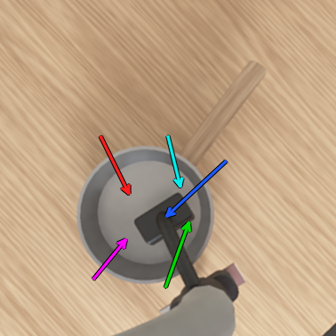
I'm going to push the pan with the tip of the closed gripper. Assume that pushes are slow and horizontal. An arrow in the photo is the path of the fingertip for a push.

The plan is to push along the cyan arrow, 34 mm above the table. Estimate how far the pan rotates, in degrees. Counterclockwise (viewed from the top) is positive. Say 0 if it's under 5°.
-20
